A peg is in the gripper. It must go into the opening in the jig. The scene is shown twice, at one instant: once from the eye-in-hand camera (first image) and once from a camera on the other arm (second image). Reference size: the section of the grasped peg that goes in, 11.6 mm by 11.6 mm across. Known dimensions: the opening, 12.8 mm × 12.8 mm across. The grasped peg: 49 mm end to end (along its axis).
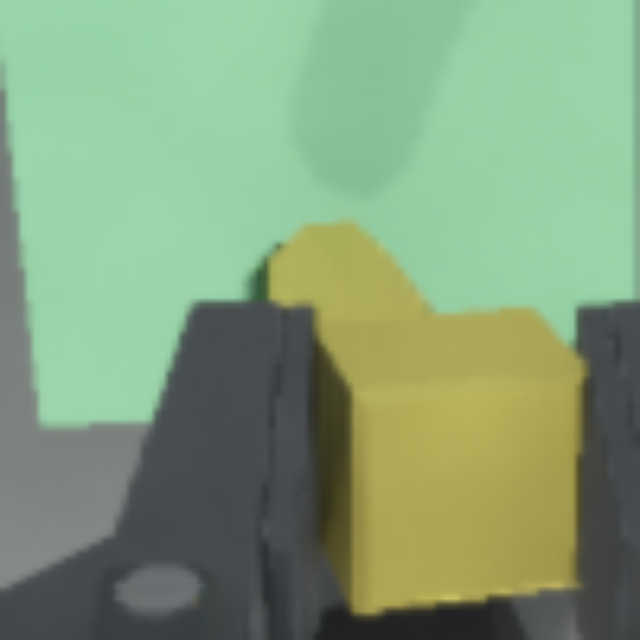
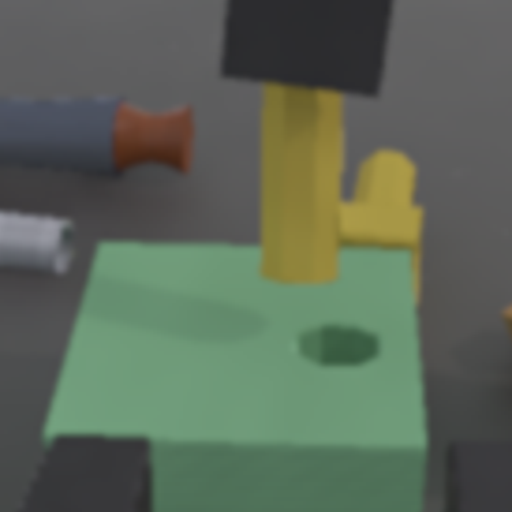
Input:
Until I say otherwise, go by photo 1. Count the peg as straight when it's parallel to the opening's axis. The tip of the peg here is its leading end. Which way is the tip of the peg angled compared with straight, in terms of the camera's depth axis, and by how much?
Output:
Away from the camera, 1.9°

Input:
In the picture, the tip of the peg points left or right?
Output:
left

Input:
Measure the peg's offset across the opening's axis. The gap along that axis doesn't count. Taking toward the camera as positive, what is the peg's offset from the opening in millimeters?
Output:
6 mm

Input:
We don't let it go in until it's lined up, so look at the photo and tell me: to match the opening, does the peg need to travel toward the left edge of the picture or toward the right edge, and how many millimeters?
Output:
Toward the left edge, 2 mm

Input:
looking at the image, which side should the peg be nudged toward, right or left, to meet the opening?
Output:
left

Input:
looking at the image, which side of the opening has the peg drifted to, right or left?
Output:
right
